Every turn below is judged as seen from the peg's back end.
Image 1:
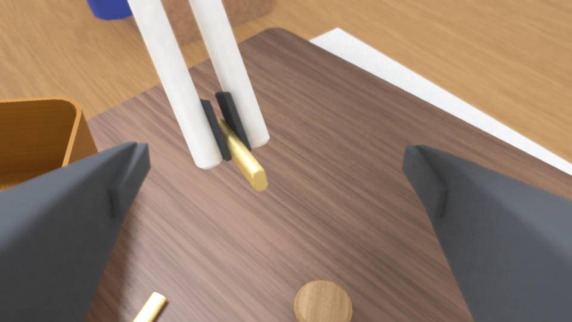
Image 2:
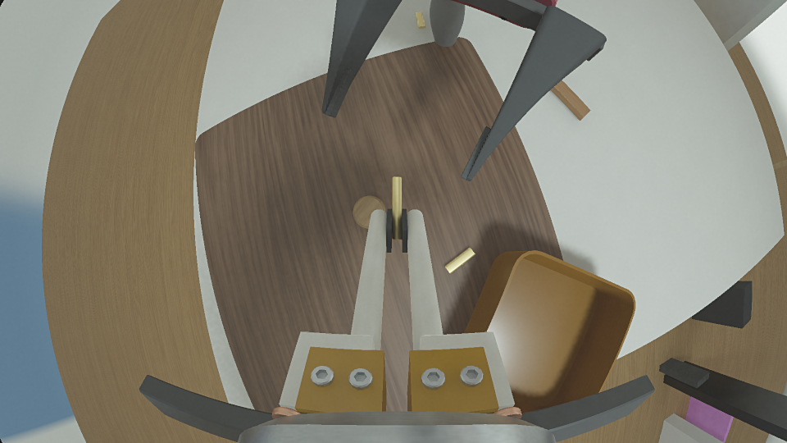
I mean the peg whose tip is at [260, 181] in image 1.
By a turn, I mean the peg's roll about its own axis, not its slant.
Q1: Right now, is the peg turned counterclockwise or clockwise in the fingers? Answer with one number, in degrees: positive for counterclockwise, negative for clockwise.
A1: -4
